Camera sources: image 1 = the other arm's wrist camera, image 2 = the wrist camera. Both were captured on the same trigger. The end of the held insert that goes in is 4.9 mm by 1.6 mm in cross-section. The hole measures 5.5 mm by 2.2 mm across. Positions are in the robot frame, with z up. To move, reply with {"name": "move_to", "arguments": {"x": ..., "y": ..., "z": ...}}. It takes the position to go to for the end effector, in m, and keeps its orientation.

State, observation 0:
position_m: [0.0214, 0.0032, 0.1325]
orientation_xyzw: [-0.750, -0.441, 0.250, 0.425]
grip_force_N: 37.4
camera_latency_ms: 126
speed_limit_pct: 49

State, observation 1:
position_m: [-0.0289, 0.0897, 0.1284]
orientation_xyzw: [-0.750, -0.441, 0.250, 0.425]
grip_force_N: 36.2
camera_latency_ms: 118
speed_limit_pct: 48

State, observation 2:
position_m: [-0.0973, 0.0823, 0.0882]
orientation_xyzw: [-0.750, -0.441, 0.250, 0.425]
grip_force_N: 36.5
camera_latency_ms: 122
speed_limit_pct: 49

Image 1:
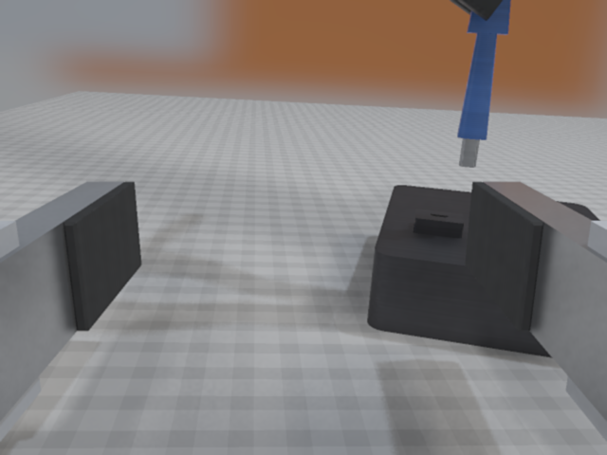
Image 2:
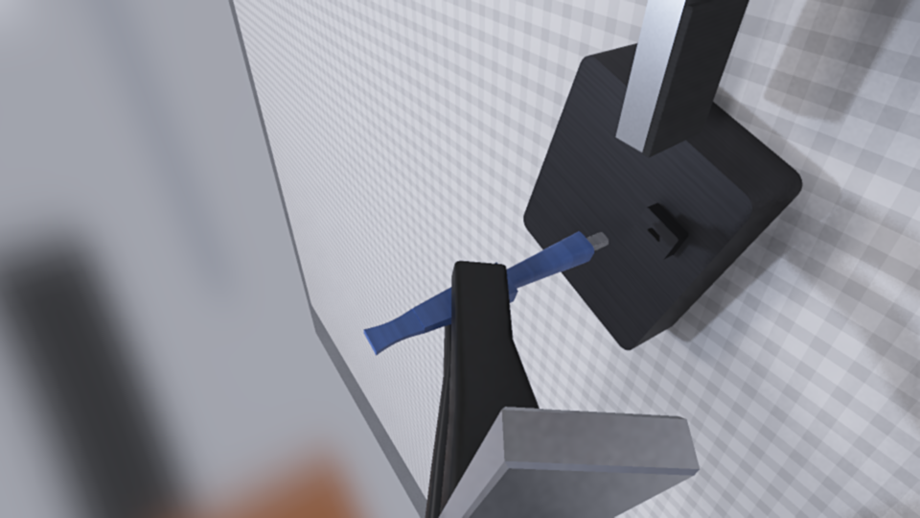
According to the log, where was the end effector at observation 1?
[-0.0289, 0.0897, 0.1284]
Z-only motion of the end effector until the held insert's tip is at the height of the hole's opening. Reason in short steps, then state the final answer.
Now at [-0.0973, 0.0823, 0.0882]
Move by [0.0000, 0.0000, -0.0157]
x: -0.0973 + 0.0000 = -0.0973
y: 0.0823 + 0.0000 = 0.0823
z: 0.0882 - 0.0157 = 0.0725
Answer: {"name": "move_to", "arguments": {"x": -0.0973, "y": 0.0823, "z": 0.0725}}
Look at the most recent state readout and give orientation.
[-0.750, -0.441, 0.250, 0.425]
